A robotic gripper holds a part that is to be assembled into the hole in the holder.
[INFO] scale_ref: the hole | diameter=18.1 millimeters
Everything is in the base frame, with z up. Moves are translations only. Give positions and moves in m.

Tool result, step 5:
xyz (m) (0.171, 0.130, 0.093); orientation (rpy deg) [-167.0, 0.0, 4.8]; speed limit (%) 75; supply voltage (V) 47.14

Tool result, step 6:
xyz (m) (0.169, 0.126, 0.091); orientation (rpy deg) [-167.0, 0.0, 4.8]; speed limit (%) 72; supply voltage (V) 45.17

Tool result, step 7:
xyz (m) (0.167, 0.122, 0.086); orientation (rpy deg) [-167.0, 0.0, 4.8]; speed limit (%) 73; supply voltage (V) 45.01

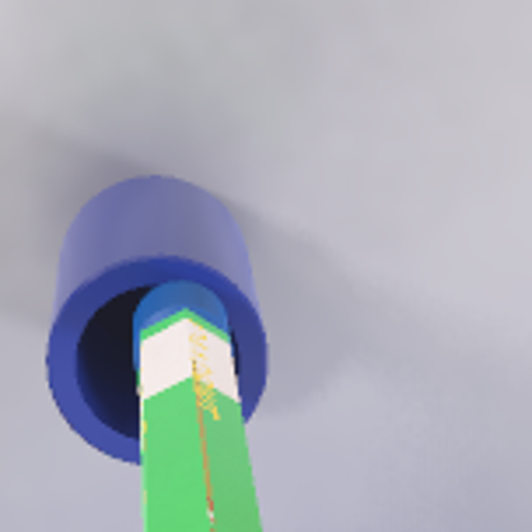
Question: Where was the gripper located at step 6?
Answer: (0.169, 0.126, 0.091)
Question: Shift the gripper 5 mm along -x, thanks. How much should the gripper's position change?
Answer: (-0.005, 0.000, 0.000)
